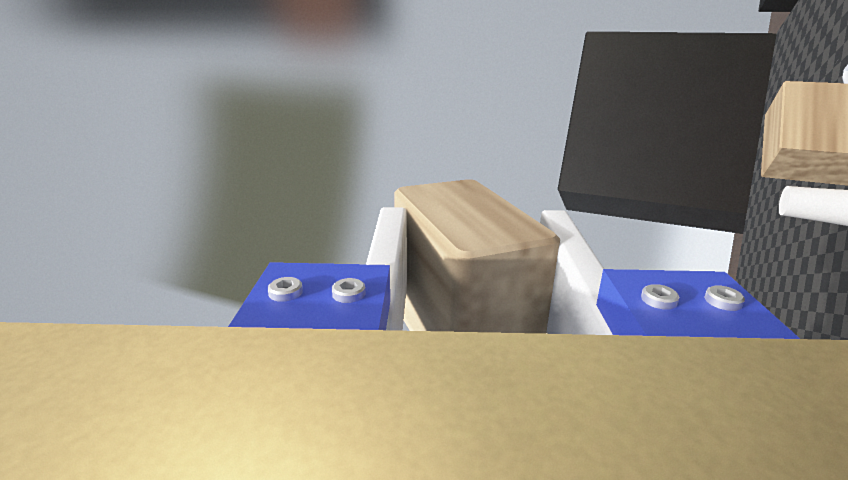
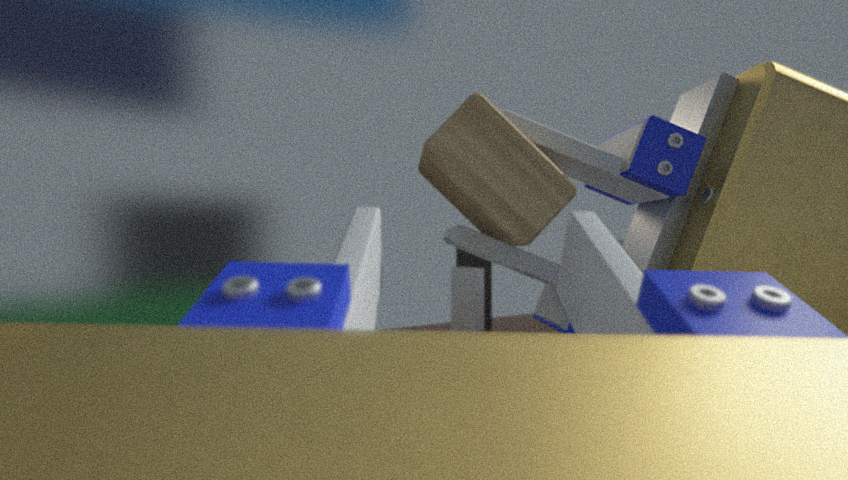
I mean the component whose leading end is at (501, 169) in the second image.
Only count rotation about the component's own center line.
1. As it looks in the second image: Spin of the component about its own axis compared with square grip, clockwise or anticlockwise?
Clockwise
